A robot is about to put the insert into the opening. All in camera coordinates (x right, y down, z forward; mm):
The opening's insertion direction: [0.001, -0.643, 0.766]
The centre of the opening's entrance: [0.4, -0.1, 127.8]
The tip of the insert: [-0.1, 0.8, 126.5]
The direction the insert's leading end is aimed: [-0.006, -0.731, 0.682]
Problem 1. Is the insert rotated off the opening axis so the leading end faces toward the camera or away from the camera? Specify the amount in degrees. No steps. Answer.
6.9 deg toward
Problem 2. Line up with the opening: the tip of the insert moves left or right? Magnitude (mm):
1 mm right
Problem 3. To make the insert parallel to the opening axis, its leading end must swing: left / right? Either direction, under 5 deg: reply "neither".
neither
